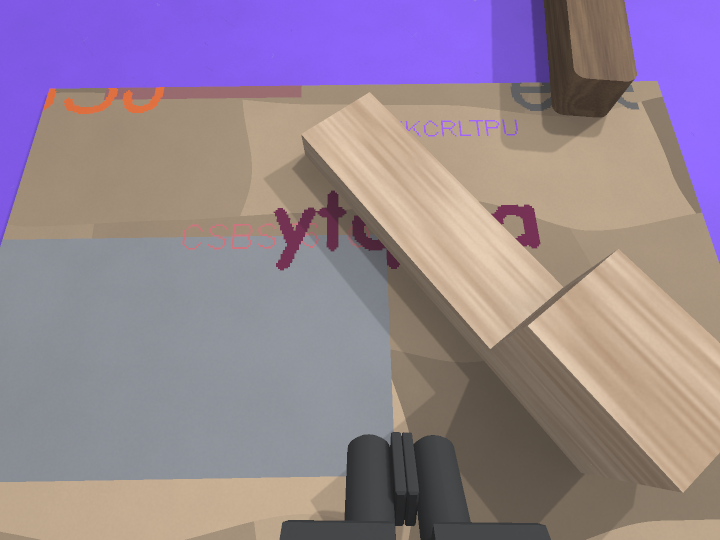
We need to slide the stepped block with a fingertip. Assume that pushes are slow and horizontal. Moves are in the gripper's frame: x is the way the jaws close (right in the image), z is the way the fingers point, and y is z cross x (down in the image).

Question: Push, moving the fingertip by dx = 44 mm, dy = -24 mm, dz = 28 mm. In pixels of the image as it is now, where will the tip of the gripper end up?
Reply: (553, 306)

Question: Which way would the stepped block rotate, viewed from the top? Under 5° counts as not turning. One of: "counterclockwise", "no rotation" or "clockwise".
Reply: counterclockwise

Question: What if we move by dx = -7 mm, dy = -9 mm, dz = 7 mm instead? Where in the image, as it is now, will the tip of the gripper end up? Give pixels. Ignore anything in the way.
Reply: (373, 399)

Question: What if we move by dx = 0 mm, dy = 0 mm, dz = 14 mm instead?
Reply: (396, 404)

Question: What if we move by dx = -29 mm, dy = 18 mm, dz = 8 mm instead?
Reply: (294, 467)
